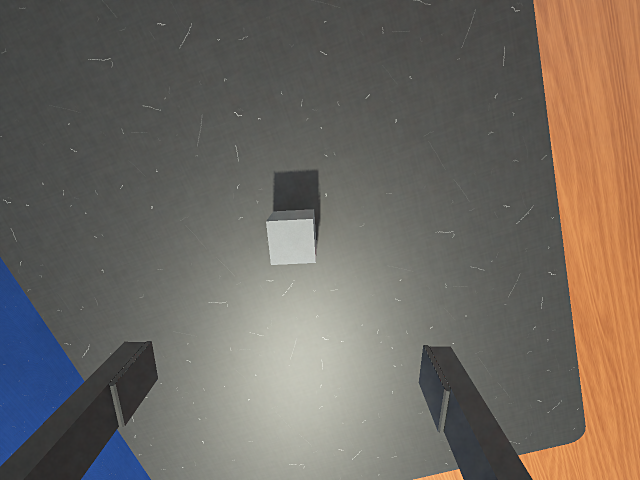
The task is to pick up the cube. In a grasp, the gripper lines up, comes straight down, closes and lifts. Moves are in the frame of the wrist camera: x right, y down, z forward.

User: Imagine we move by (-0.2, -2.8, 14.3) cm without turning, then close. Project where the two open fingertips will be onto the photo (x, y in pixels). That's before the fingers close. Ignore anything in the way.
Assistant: (251, 250) and (356, 251)

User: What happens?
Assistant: It's held firmly, and lifts cleanly.

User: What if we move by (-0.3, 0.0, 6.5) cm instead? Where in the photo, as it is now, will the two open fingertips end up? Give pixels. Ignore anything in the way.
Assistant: (216, 310) and (373, 313)

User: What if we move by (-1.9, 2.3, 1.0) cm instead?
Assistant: (113, 418) and (352, 422)

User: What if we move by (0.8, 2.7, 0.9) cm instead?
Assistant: (194, 431) and (437, 435)
